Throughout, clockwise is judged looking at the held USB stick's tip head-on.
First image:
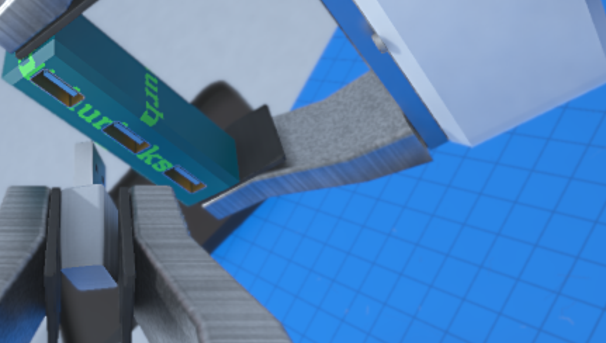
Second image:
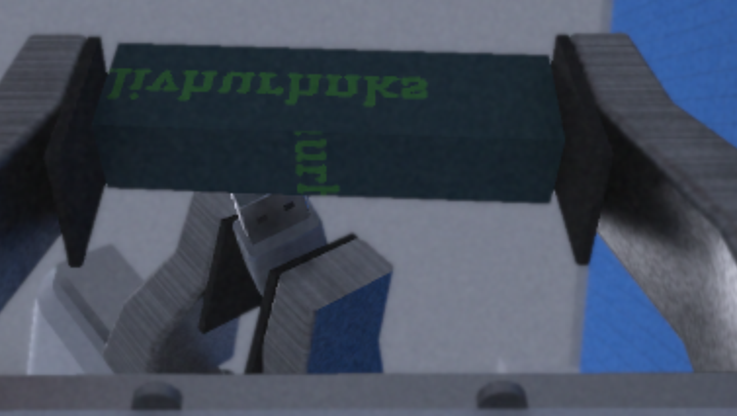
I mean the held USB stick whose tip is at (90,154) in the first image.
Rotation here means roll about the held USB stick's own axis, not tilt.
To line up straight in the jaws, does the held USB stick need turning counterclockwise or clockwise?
counterclockwise
